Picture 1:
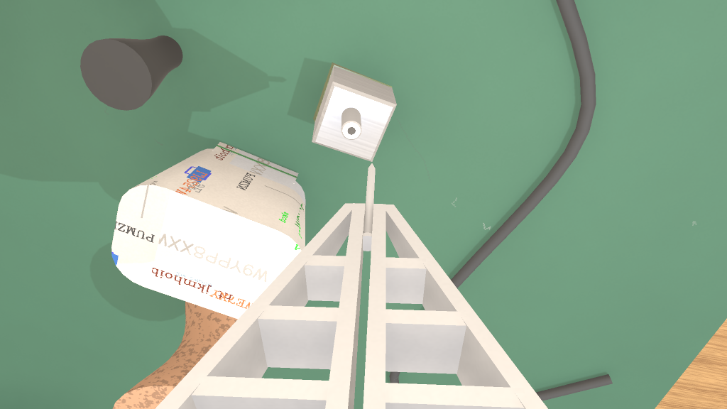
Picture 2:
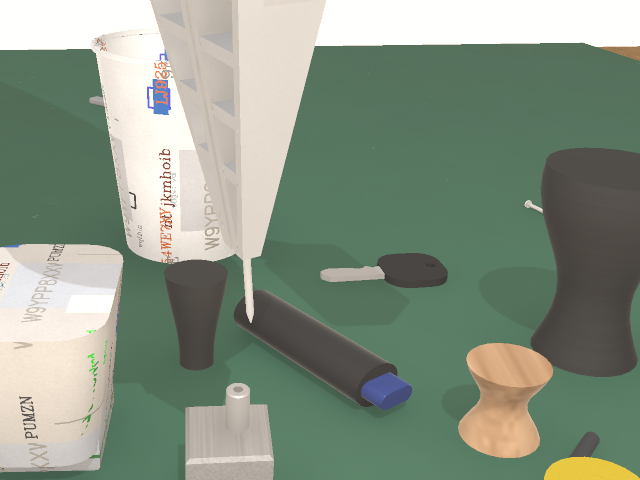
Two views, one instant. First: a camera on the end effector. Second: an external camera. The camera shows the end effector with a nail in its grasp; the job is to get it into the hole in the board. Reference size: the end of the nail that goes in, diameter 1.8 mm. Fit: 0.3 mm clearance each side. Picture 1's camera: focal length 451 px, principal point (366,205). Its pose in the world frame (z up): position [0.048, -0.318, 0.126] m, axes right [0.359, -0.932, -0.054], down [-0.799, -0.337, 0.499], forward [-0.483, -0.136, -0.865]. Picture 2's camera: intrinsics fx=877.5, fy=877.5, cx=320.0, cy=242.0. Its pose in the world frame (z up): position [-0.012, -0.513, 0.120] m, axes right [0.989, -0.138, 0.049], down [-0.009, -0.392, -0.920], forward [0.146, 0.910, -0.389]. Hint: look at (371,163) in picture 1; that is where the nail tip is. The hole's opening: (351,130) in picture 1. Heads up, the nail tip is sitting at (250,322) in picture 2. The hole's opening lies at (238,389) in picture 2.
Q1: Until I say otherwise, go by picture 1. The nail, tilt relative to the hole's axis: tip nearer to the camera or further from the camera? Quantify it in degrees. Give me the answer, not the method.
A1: 3 deg nearer

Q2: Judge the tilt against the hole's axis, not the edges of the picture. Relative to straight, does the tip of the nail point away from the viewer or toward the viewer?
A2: toward

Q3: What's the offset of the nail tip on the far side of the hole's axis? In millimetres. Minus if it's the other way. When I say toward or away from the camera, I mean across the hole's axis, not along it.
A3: 0

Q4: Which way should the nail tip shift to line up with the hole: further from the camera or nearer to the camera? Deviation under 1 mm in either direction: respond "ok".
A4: ok

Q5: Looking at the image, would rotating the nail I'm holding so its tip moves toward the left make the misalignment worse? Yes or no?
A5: No

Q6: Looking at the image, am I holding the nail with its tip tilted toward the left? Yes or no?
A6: No
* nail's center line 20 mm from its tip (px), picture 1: (369,209)
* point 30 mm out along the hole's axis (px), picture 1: (352,179)
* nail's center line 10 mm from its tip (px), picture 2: (248,285)
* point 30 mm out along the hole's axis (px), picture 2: (240,287)
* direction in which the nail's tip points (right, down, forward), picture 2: [0.02, 0.90, 0.44]
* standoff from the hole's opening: 23 mm
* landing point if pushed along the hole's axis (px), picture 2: (248,400)
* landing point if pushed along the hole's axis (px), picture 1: (368,128)
